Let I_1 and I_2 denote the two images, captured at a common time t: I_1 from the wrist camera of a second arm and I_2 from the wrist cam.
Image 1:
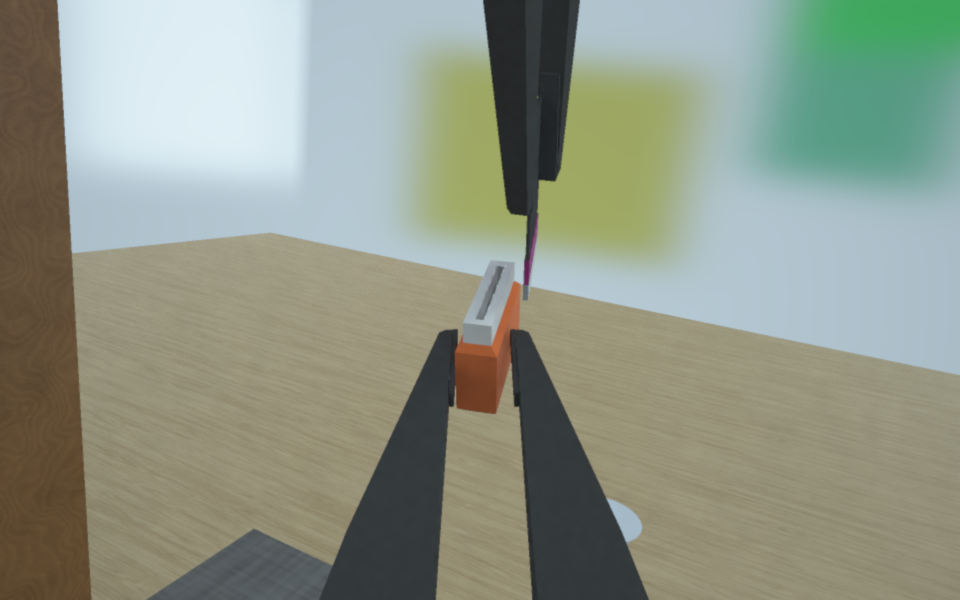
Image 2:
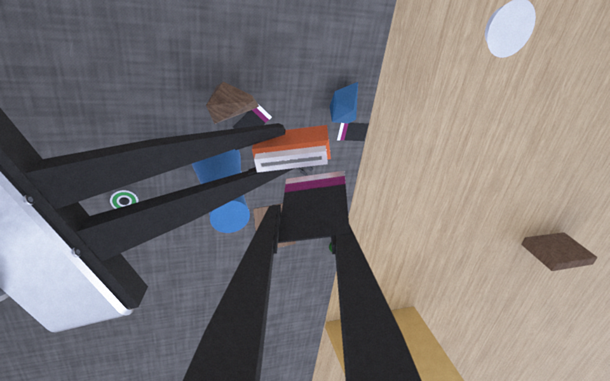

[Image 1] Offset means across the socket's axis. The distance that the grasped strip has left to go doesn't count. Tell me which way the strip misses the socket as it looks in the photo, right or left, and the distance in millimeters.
Right, 9.1 millimeters
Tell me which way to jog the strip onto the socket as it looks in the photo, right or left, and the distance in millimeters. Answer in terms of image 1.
Left, 9.1 millimeters
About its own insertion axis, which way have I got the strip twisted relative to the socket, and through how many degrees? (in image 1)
Counterclockwise, through 3 degrees.
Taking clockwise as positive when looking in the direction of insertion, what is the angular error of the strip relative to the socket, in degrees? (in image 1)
-3°
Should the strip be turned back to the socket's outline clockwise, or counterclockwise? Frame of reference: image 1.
clockwise
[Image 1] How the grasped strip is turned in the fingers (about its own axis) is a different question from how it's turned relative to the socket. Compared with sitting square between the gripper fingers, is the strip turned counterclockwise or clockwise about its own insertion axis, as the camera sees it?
Counterclockwise
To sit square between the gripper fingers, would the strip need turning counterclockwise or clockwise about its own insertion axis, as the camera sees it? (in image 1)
Clockwise
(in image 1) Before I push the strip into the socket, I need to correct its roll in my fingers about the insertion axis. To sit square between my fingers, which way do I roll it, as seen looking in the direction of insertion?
Clockwise
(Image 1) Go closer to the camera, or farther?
Closer.
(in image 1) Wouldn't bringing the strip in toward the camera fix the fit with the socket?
Yes
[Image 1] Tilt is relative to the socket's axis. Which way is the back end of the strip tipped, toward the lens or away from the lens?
Toward the lens
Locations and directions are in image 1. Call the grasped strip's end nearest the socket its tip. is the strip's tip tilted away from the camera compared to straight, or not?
yes
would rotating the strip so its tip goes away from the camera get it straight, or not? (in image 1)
no
